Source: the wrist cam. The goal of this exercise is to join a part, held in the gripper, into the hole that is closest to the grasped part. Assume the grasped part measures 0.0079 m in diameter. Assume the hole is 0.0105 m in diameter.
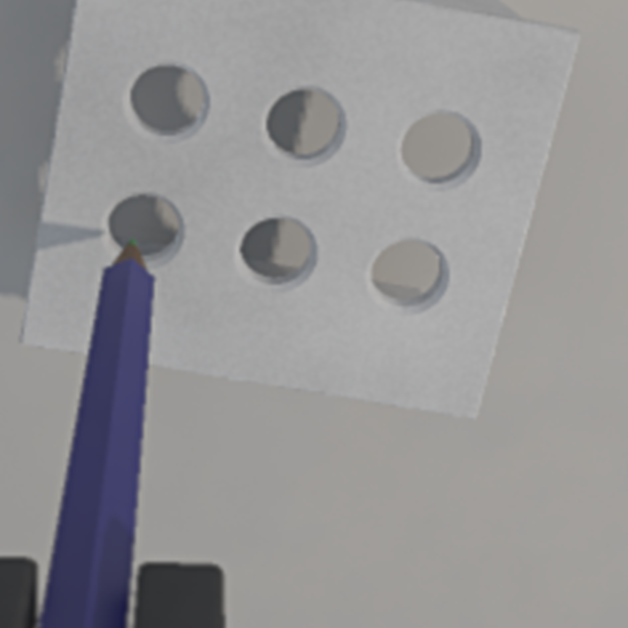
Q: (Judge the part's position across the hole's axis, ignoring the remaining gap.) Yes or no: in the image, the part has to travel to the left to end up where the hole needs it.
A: No
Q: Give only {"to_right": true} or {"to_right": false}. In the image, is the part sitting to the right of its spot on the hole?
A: {"to_right": false}
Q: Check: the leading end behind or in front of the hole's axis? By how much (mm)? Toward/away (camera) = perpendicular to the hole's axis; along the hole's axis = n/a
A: Behind, 0.3 mm
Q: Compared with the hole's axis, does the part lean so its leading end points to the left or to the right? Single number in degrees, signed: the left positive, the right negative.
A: 0
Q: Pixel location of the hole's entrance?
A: [142, 231]
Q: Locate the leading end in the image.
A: [132, 241]
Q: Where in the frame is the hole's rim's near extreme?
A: [147, 197]
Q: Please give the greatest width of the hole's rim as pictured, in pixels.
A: 73 px
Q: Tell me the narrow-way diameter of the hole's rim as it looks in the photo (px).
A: 67 px
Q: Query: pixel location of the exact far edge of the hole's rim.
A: [137, 264]
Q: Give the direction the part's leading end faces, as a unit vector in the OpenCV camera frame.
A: [-0.01, -0.24, 0.97]
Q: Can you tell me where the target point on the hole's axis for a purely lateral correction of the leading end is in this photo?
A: [141, 240]
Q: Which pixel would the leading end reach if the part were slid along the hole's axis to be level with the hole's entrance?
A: [133, 231]
